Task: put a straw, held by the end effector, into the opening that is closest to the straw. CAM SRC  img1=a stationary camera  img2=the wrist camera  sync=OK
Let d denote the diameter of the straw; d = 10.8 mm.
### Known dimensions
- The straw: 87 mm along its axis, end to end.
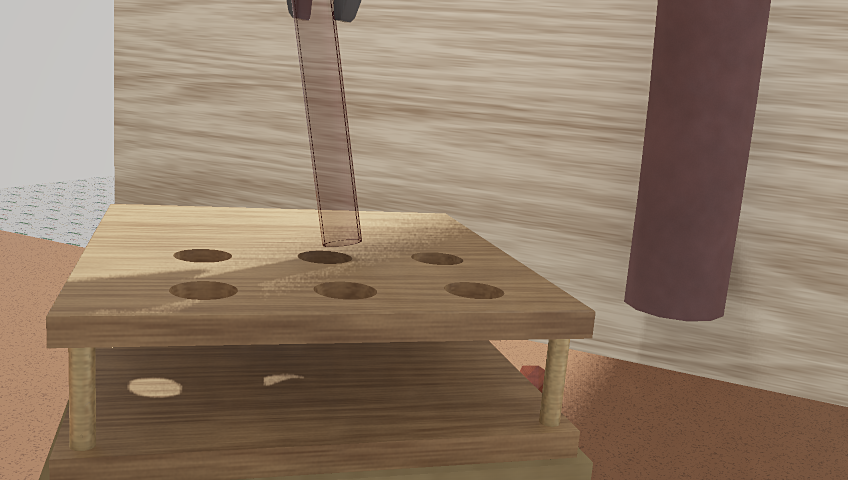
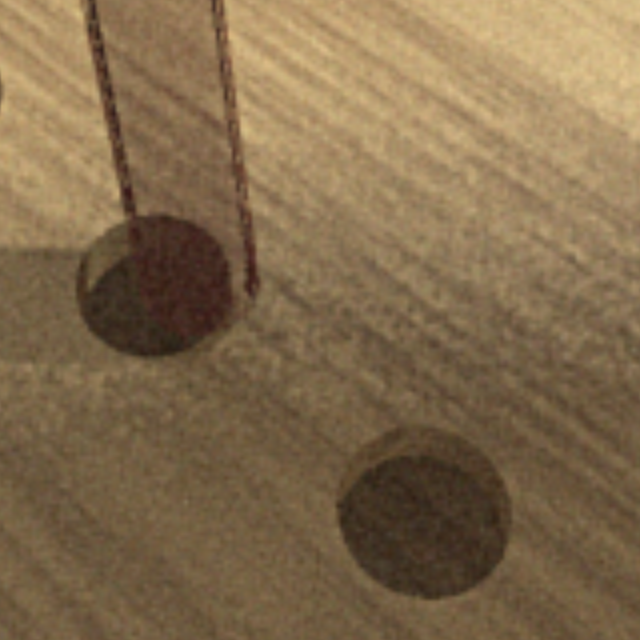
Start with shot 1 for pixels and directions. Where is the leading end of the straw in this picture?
(342, 243)
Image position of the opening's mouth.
(324, 257)
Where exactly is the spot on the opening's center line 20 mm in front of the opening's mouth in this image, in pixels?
(329, 182)
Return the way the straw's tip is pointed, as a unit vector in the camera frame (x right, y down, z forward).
[0.10, 0.98, 0.16]
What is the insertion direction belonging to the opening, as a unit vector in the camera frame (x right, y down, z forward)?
[-0.08, 0.97, 0.21]
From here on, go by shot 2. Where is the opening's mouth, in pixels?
(153, 283)
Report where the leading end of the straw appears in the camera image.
(200, 286)
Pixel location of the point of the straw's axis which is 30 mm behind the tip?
(160, 49)
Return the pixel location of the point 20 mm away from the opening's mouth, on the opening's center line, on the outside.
(137, 172)
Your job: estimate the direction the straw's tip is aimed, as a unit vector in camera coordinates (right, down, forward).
[0.11, 0.75, 0.65]
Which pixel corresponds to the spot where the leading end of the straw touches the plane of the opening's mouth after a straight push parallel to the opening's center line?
(201, 303)
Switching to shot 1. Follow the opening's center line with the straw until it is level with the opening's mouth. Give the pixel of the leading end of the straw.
(341, 256)
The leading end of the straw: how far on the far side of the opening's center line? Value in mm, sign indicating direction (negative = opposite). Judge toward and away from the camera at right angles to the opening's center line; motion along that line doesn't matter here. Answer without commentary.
2.3
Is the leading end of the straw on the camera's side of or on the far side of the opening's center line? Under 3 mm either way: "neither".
neither
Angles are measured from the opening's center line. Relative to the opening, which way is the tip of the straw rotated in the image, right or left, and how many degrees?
Right, 10 degrees
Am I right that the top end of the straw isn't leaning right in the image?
Yes
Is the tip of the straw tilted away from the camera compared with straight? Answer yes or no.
no
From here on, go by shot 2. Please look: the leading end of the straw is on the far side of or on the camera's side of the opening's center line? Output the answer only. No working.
camera's side
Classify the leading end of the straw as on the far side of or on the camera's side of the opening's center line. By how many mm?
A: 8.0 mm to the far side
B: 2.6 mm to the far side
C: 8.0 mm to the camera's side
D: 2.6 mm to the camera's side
D
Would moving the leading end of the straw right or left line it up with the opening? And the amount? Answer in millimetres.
left, 4.2 mm
